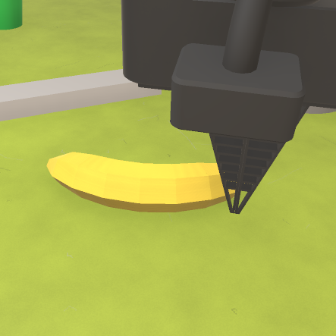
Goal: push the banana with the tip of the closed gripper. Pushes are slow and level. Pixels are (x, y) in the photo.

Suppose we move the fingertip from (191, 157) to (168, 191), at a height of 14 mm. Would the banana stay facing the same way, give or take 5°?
No.
